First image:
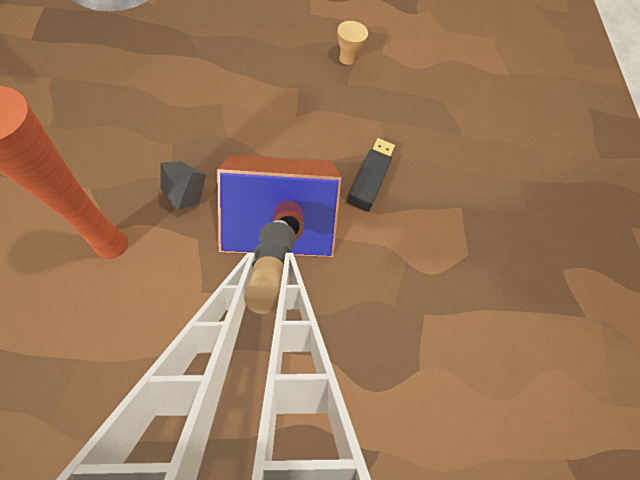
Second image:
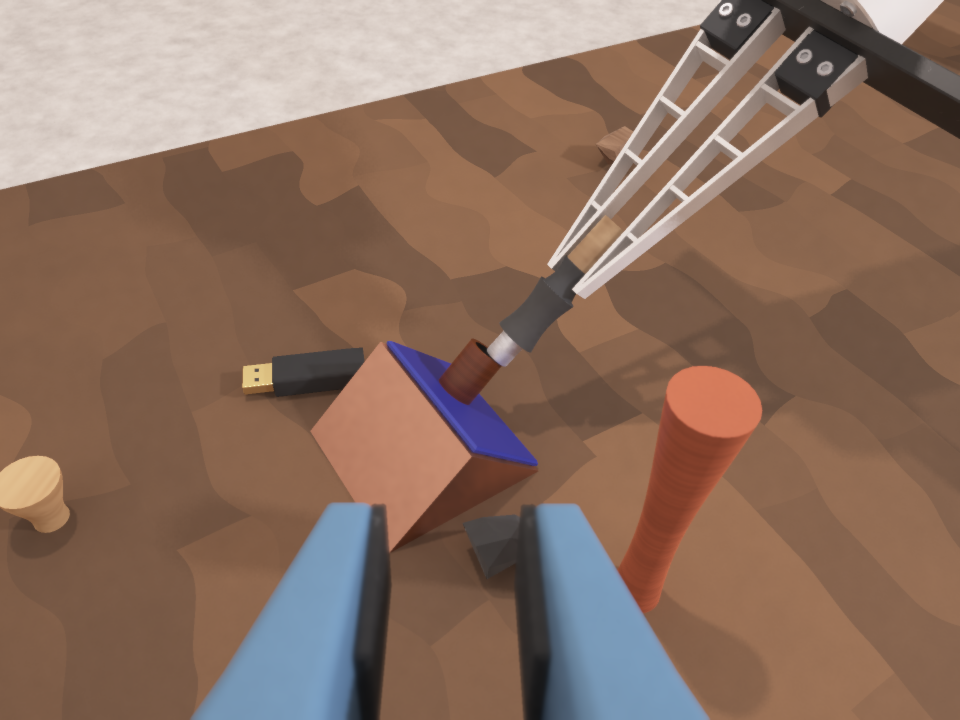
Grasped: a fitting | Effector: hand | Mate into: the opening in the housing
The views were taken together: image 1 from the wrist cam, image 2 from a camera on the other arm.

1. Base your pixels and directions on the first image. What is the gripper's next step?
Swing the fitting's back end 3° right, pivoting on its tip. Move the fitting 4.0 mm right and 1.4 mm towards the camera. Then slide it straight in.

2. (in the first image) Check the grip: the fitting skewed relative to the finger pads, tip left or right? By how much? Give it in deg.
1° right
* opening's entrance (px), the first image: (288, 226)
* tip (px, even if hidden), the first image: (279, 229)
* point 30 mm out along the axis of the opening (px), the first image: (287, 251)
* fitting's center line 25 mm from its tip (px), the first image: (274, 250)
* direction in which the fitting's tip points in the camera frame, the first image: [-0.02, -0.36, 0.93]
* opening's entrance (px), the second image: (487, 351)
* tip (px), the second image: (496, 357)
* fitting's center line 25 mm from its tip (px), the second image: (541, 308)
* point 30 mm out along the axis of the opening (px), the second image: (538, 289)
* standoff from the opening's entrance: 0.6 mm
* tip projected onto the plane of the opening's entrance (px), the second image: (495, 359)
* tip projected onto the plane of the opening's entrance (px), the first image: (279, 229)

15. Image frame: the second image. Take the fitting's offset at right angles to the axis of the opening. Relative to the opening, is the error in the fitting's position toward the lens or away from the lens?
Toward the lens

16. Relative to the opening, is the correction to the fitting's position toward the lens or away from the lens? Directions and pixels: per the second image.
Away from the lens
